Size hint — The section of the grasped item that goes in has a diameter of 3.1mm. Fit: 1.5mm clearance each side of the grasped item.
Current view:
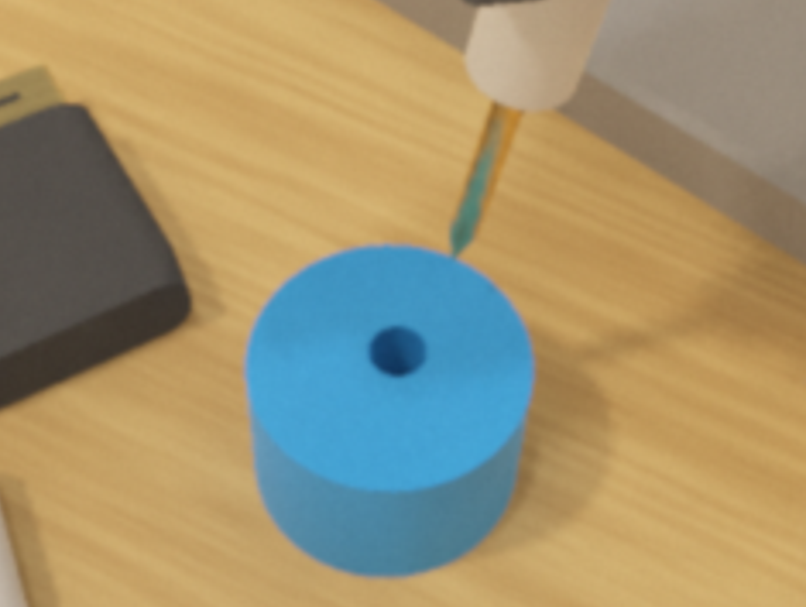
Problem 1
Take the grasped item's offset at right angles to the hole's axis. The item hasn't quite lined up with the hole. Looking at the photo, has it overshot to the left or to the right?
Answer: It has overshot to the right.

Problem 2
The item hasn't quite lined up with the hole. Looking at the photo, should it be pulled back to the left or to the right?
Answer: It should be pulled back to the left.

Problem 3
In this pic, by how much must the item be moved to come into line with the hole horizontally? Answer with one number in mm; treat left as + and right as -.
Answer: +4.9 mm

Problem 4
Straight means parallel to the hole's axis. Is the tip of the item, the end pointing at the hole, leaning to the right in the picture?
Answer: No

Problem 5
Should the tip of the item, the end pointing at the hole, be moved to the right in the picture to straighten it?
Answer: Yes

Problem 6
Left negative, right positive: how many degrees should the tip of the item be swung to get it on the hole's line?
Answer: 9°

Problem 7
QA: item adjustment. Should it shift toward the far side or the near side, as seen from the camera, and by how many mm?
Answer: Near side, 6.5 mm

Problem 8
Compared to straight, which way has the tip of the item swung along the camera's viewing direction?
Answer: Toward the camera

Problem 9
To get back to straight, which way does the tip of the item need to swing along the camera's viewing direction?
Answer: Away from the camera
